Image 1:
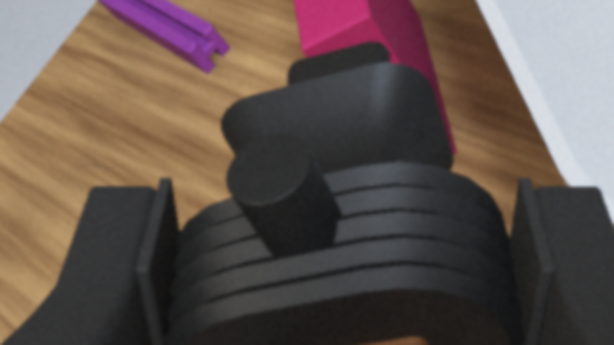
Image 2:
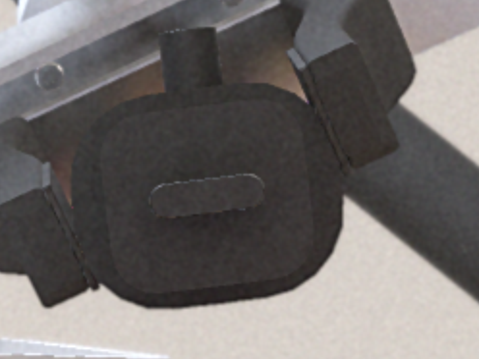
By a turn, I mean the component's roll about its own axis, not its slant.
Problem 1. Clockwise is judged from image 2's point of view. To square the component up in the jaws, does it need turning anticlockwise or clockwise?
Anticlockwise
